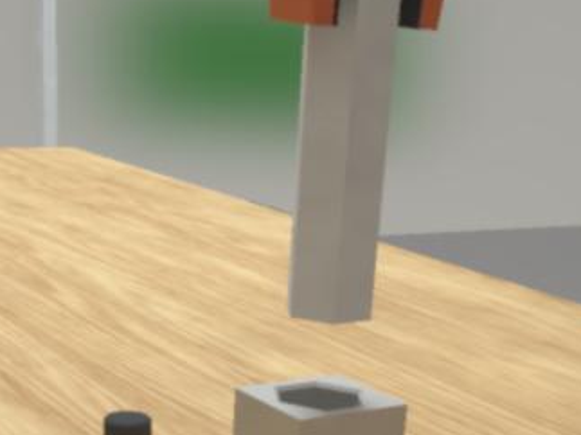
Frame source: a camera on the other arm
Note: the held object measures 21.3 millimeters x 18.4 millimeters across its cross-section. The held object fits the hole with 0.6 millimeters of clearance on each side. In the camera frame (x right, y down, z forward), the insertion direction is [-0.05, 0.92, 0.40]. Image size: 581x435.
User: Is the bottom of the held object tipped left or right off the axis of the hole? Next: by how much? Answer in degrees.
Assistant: 0 degrees
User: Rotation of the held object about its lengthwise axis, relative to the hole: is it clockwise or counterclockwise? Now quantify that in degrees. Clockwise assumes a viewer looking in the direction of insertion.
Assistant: 0 degrees
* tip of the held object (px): (328, 313)
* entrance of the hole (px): (320, 395)
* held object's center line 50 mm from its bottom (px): (345, 83)
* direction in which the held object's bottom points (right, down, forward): [-0.05, 0.92, 0.39]
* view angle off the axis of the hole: 74 degrees
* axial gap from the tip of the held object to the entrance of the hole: 20 mm
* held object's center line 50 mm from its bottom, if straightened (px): (346, 83)
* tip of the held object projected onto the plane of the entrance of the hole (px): (321, 396)
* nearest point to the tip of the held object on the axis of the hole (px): (327, 313)
